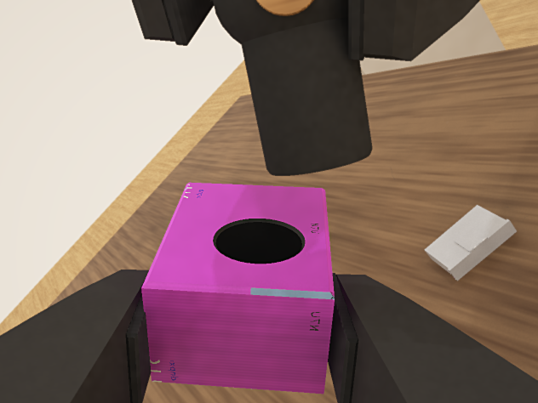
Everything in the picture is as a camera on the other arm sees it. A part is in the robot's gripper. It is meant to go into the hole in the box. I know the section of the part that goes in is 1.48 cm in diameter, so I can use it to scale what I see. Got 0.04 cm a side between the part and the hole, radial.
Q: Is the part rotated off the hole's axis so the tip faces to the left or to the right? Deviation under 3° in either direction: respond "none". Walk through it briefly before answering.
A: Tip at (319, 162)
20 mm back along its center line: (292, 11)
If it were straight, that would be at (332, 7)
The difference has a component of 38.1 px to the left
At about 8.06 px/mm, that's 38.1 / 8.06 = 4.7 mm
Its rear end leans asin(4.7 / 20) = 14° that way, so its tip points to the right
Answer: Right

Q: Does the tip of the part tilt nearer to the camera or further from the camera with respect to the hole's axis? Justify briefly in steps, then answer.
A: If it were straight, the part would be seen about 68° from end-on
It's seen about 81° from end-on
Its rear end leans 81 - 68 = 13° further from the camera, so its tip points nearer to the camera
Answer: Nearer

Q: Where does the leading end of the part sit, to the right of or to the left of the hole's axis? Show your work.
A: Tip at (319, 162), hole at (258, 239)
Gap along the axis ≈ 20.4 mm
Pushed straight in, it lands at (309, 284)
Its miss has a component of 52.4 px to the right
Scale that way ≈ 5.92 px/mm
Offset = 52.4 / 5.92 = 8.9 mm
Answer: Right

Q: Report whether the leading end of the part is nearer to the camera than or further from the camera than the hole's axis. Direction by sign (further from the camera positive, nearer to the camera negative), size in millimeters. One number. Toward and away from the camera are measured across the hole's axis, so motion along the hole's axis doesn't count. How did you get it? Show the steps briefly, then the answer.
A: Tip at (319, 162), hole at (258, 239)
Gap along the axis ≈ 20.4 mm
Pushed straight in, it lands at (309, 284)
Its miss has a component of 41.8 px nearer to the camera
Scale that way ≈ 3.09 px/mm
Offset = 41.8 / 3.09 = 13.5 mm
Answer: -13.5
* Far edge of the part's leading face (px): (319, 155)
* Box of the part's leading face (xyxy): [270, 150, 370, 176]
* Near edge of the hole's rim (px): (256, 262)
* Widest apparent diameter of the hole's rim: 86 px
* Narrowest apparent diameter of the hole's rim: 42 px
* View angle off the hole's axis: 60°
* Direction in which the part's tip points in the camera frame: [0.21, 0.93, 0.28]
